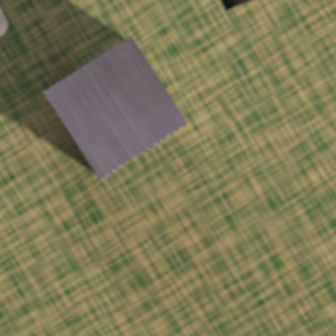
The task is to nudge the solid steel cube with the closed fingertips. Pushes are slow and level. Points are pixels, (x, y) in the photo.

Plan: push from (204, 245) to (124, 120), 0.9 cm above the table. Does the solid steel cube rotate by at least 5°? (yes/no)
no
